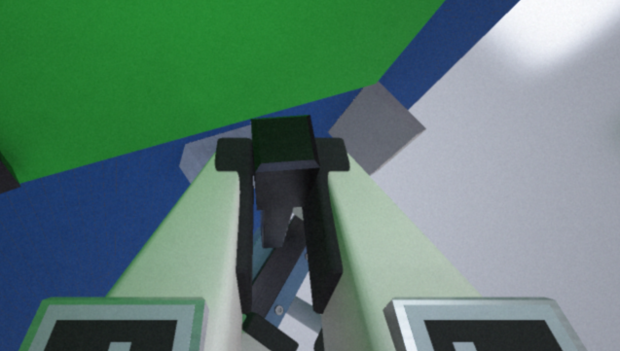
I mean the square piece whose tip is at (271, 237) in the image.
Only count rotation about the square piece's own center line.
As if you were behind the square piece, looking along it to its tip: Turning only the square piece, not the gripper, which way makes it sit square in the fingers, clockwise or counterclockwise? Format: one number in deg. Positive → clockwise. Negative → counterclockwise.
4.8
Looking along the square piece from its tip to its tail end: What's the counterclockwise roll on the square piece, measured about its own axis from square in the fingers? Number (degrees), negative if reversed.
-4.8
